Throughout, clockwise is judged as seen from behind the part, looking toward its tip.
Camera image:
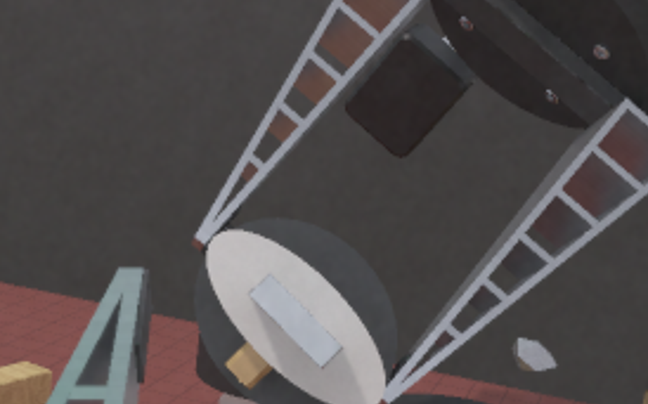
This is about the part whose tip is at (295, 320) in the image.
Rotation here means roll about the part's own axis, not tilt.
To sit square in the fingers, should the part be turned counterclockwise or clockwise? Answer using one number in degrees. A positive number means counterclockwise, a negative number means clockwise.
-5
